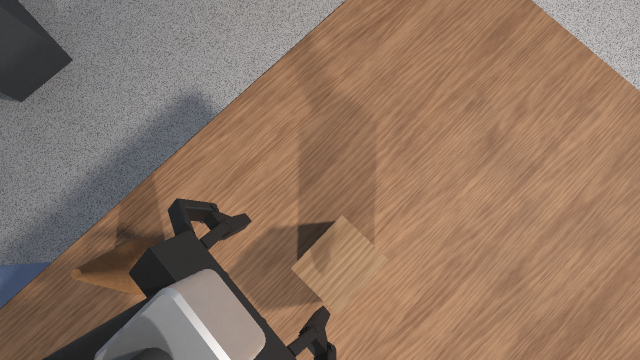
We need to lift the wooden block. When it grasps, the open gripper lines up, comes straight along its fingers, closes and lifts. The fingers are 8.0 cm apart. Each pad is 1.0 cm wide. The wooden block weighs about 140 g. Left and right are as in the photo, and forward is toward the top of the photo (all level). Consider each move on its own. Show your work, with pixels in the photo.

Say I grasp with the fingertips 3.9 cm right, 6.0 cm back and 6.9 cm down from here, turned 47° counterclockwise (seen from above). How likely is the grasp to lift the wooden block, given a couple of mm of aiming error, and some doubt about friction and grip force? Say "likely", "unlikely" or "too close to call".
Open fingertips: (288, 329) and (377, 331)
Their height above the table: 3.2 cm
Way in: clear.
Between the pads: nothing. They close 2.1 cm to the side of it.
Answer: unlikely

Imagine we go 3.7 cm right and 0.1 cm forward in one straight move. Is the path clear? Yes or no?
Path of the gripper's tip: (282, 266) to (332, 264)
Height above the table: 10.1 cm to 10.1 cm
Nothing is in the way.
Answer: Yes

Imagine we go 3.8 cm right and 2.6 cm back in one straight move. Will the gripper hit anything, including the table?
Path of the gripper's tip: (282, 266) to (334, 302)
Height above the table: 10.1 cm to 10.1 cm
Nothing is in the way.
Answer: No.
